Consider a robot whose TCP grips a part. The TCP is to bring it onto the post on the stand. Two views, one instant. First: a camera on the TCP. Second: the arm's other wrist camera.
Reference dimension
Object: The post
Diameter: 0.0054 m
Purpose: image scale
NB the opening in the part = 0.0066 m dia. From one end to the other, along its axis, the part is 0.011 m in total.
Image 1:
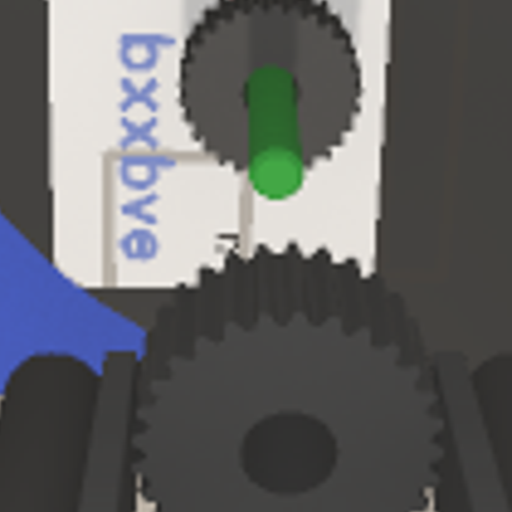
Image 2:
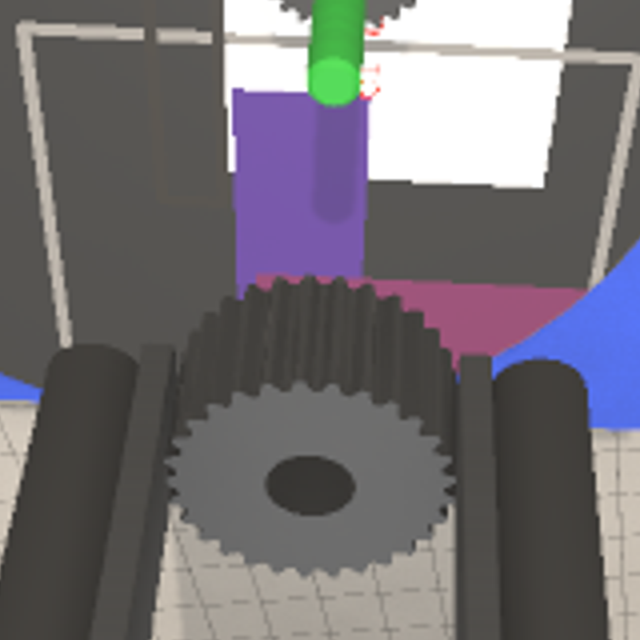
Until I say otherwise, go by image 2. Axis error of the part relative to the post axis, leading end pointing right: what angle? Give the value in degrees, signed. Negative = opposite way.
0
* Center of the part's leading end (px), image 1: (283, 374)
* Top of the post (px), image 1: (277, 177)
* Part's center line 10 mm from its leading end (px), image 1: (288, 445)
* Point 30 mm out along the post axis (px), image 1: (286, 312)
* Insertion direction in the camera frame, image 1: [0.00, -0.48, 0.88]
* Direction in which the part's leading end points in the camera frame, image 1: [0.00, -0.48, 0.88]
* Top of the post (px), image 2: (333, 86)
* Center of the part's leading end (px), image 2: (318, 378)
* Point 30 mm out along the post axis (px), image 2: (317, 294)
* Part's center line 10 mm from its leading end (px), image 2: (311, 474)
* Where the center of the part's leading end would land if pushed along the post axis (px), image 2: (339, 85)
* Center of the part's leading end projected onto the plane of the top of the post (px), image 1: (271, 178)
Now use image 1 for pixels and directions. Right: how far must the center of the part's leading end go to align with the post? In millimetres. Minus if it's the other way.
0.5
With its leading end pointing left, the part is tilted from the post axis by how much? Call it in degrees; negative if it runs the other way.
0
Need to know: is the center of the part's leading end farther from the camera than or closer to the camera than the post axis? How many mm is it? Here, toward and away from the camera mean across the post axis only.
0.1 mm farther
